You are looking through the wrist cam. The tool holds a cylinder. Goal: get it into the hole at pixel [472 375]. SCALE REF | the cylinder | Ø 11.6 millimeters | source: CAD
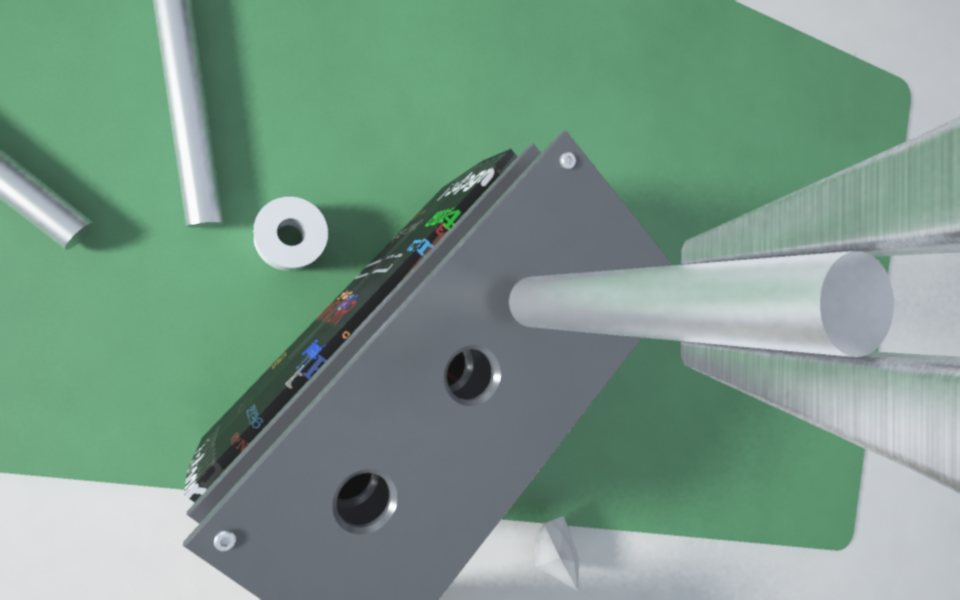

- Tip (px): [532, 301]
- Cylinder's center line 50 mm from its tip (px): [676, 302]
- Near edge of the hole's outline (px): [448, 370]
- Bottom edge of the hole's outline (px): [466, 401]
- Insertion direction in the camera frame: [-0.40, -0.04, 0.92]
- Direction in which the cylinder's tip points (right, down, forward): [-0.37, 0.00, 0.93]
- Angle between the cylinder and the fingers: 11 degrees
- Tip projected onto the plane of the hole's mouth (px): [518, 300]
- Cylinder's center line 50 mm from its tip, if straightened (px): [683, 315]
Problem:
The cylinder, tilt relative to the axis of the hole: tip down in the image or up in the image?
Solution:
Down
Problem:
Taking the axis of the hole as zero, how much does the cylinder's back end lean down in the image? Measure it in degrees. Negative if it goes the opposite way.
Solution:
-2
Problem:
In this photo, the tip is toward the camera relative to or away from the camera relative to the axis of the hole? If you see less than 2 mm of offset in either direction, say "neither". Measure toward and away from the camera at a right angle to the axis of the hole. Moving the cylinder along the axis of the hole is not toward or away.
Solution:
Away
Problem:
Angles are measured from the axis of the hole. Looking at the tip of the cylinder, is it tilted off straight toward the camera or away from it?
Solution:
Away
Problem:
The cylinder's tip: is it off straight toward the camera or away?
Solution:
Away, by 2°.
